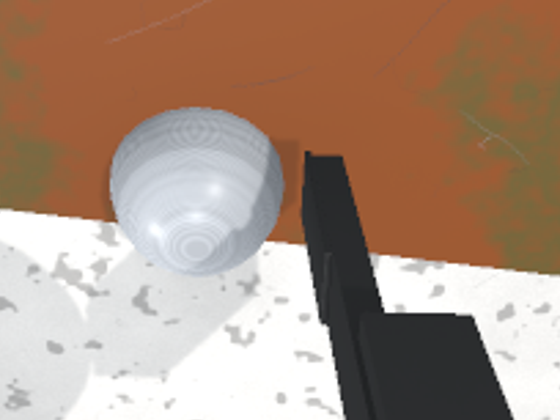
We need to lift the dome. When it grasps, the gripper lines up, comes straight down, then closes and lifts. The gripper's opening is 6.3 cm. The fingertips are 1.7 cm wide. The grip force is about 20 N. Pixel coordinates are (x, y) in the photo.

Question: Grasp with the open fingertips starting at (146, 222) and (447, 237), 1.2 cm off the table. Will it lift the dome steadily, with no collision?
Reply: No.
